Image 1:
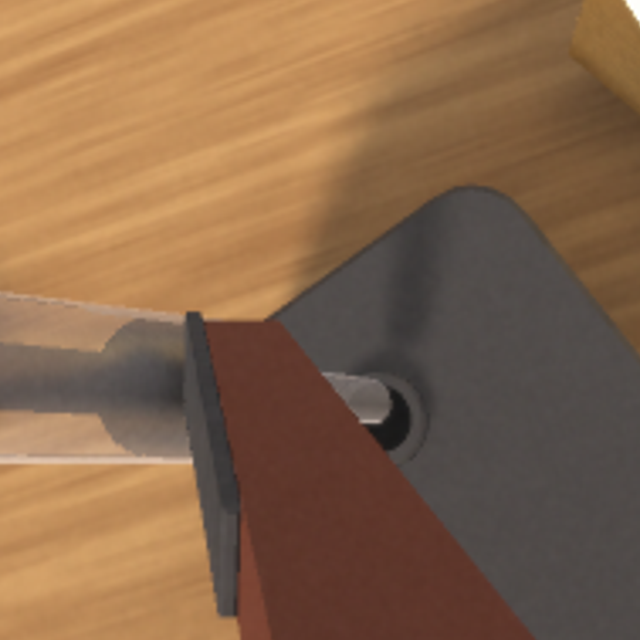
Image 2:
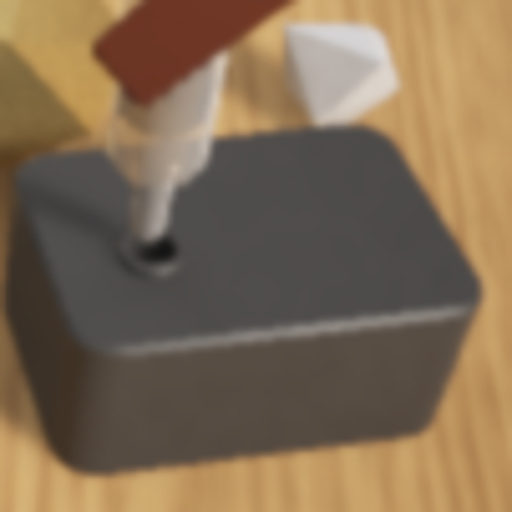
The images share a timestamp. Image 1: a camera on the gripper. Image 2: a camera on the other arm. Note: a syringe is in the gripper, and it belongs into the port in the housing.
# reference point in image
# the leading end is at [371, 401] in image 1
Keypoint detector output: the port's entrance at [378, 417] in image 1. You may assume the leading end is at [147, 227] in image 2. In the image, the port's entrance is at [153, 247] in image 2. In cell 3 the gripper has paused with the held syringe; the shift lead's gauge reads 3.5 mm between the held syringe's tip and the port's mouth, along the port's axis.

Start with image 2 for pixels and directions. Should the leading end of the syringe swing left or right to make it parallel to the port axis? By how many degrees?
Left, 1°
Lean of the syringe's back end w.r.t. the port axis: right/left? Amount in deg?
Left, 1°
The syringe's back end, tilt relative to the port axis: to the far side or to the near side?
Near side
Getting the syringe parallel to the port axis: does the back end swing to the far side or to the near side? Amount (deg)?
Far side, 20°
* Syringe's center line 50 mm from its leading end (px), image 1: [55, 380]
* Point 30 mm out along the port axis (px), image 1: [325, 392]
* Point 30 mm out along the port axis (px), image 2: [186, 72]
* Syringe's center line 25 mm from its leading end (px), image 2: [160, 131]
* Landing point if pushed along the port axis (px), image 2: [143, 245]
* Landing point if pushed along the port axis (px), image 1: [377, 403]
